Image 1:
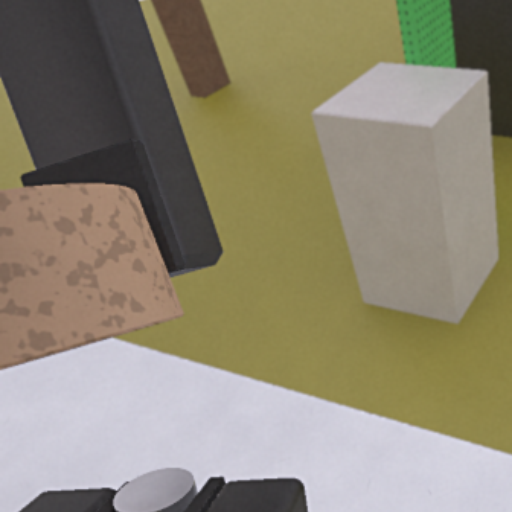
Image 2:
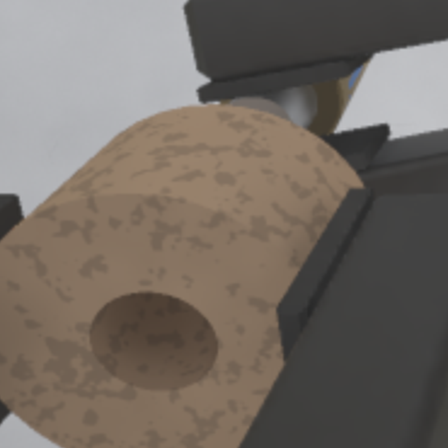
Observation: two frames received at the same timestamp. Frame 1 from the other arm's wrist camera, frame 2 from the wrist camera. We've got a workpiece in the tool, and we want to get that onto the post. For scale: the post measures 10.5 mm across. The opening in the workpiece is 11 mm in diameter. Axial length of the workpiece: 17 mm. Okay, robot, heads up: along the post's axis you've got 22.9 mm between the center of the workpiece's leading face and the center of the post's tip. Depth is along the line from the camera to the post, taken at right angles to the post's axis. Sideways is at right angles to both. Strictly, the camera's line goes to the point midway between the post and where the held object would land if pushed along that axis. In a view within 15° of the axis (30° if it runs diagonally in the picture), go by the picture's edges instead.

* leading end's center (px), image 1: [55, 353]
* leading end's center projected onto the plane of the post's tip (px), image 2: [268, 179]
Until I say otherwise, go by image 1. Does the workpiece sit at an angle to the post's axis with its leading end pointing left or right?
right
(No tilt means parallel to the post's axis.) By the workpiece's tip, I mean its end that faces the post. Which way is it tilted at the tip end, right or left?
right
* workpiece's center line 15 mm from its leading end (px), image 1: [4, 238]
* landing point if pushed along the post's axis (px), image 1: [109, 496]
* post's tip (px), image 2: [251, 137]
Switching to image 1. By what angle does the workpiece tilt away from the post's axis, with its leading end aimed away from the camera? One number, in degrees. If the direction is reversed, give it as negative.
-20.2
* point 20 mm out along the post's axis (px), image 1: [113, 368]
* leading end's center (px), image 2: [232, 232]
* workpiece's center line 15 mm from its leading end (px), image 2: [165, 326]
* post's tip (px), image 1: [154, 489]
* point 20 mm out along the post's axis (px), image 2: [218, 174]
